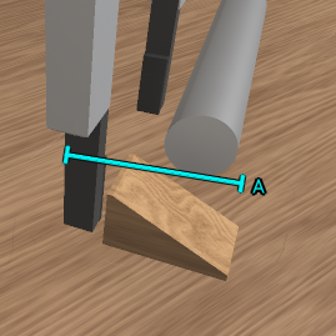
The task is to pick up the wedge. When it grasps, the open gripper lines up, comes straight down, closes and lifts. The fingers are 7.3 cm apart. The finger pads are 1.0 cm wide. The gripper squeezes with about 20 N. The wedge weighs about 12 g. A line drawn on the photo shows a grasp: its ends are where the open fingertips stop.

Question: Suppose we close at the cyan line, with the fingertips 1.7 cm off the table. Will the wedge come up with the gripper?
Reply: No.
